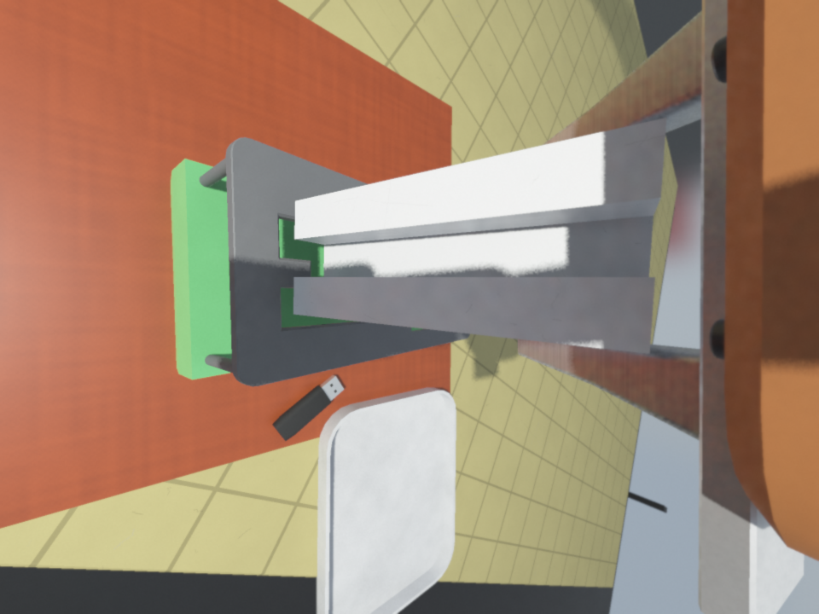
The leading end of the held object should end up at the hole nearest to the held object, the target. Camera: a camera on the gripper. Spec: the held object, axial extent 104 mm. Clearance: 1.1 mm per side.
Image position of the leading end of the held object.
(337, 263)
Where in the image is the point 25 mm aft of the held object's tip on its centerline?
(382, 262)
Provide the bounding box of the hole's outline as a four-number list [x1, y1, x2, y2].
[280, 216, 365, 327]
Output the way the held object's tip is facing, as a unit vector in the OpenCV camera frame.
[-0.83, -0.05, 0.56]
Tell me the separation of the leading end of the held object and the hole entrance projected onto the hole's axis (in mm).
7.9
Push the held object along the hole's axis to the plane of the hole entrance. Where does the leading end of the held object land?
(325, 265)
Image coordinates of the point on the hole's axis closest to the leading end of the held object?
(339, 274)
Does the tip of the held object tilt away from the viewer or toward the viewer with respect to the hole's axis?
toward
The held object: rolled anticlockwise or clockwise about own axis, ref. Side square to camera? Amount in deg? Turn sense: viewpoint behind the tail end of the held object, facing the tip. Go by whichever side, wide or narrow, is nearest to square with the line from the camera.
7 degrees clockwise
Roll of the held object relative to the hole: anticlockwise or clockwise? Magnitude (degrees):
1 degree clockwise
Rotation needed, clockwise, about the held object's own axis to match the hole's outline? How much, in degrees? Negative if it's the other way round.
-1
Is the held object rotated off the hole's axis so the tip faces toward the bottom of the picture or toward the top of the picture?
up
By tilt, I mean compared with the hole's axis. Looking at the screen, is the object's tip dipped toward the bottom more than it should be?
No
